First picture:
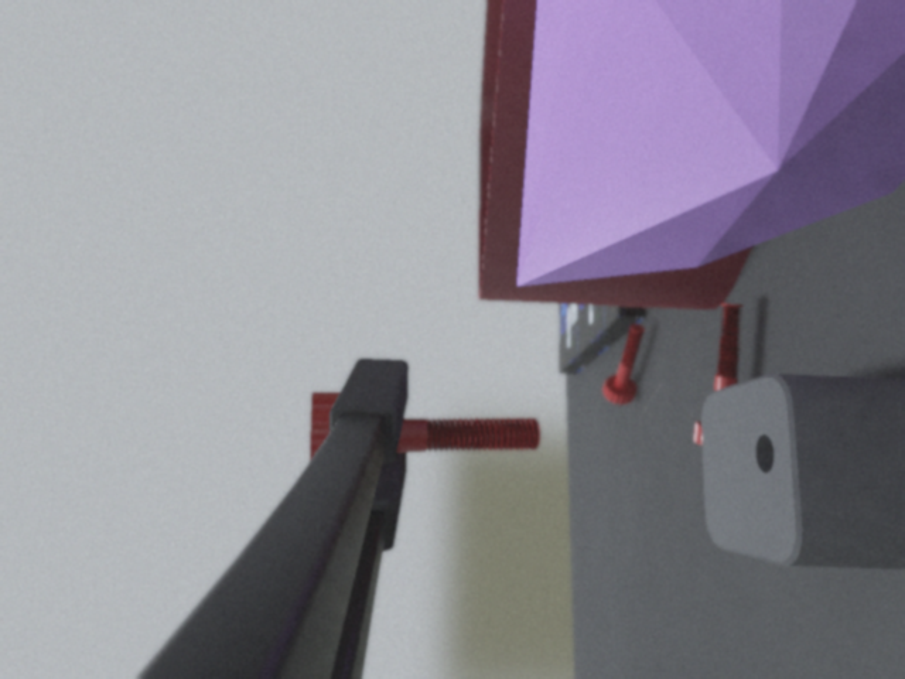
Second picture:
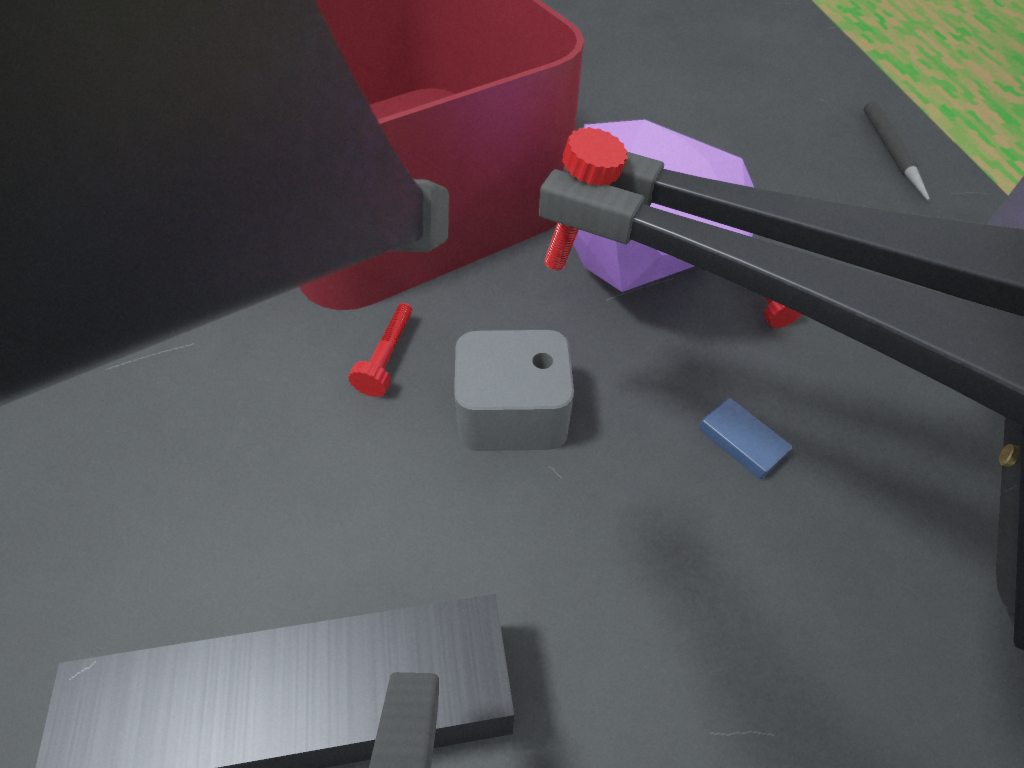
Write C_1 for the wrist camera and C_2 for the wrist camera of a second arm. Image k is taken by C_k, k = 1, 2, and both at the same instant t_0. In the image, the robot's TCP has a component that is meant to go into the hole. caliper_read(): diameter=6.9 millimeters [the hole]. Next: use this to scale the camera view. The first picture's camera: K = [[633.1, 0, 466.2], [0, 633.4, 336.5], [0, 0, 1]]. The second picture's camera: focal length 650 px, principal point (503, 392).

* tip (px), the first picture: (535, 433)
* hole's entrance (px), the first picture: (764, 453)
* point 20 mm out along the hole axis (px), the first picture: (654, 449)
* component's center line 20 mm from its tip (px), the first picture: (424, 434)
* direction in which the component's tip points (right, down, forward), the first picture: [0.97, 0.02, 0.22]
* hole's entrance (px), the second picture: (542, 360)
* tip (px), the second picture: (554, 263)
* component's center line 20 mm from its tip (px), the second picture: (574, 208)
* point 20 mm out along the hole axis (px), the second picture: (545, 320)
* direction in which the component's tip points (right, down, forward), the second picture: [-0.20, 0.53, 0.83]
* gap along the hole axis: 41.5 mm
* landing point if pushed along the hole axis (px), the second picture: (546, 356)
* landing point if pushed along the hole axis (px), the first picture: (767, 442)
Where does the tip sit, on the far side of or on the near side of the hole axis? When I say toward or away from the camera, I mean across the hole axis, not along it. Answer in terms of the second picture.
far side
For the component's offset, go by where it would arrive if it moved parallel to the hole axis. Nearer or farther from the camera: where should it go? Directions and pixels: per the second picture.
nearer
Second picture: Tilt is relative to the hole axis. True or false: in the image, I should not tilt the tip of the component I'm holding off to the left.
True
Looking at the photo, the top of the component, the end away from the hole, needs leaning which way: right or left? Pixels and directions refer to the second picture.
left
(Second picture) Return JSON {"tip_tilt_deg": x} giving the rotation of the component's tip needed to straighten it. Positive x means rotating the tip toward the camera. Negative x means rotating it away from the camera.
{"tip_tilt_deg": 2}
